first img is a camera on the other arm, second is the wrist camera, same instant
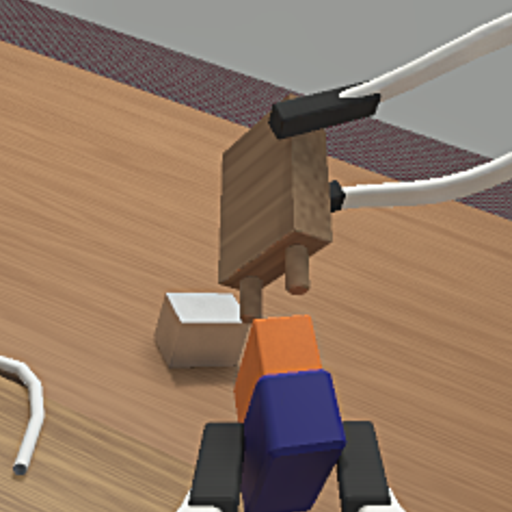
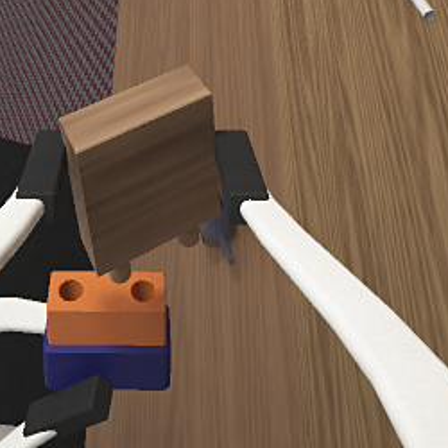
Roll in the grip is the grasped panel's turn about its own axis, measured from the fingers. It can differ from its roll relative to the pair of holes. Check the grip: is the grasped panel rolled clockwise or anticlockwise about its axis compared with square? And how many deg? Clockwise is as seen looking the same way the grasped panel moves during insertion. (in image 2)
25.3° anticlockwise
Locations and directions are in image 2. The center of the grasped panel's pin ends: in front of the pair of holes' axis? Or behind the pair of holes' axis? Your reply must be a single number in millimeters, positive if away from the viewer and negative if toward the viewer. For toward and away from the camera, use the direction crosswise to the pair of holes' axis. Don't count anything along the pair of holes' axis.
-7
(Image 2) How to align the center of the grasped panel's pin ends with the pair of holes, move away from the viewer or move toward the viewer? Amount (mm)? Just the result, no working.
7 mm away
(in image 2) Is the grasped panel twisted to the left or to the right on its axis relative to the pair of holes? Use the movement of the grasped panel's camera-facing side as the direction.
Right
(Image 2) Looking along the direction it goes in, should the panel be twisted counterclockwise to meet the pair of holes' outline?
No.
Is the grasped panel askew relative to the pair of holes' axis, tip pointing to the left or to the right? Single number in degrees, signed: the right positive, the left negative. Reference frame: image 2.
+5.5
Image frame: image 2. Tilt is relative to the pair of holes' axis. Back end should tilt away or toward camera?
away
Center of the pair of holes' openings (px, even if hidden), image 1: (270, 353)
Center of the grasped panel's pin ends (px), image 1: (273, 306)
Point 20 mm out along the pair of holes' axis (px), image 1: (256, 276)
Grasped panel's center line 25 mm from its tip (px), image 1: (272, 220)
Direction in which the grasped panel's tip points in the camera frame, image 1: [0.02, 0.75, -0.66]
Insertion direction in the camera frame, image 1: [0.18, 0.69, -0.70]
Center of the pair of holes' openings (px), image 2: (107, 289)
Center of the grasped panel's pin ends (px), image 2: (155, 256)
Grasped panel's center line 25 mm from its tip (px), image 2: (147, 192)
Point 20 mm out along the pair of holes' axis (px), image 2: (106, 234)
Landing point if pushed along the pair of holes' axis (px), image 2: (155, 311)
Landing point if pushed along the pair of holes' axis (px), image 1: (287, 378)
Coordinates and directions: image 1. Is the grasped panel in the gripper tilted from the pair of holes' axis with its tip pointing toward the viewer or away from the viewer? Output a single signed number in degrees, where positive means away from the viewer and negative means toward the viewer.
+3.2
